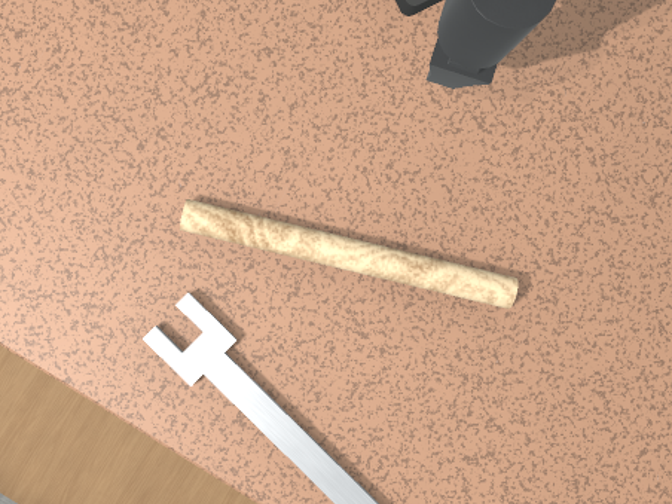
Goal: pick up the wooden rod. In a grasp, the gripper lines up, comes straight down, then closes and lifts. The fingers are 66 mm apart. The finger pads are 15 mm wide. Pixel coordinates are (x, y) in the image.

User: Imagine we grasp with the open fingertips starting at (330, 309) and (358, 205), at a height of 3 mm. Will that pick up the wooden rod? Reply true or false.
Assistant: true
